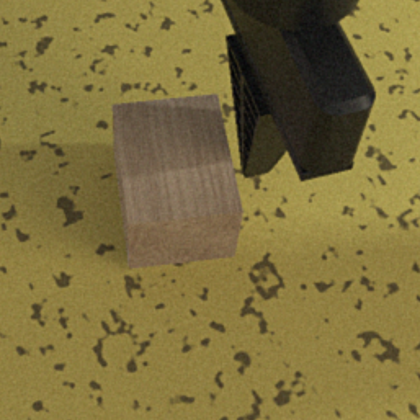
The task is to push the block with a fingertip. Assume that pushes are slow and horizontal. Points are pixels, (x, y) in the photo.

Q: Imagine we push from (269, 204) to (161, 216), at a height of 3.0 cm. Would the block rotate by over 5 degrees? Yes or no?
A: Yes

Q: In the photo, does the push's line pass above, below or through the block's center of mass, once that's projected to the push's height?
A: Below it

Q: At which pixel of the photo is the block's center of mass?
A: (173, 180)
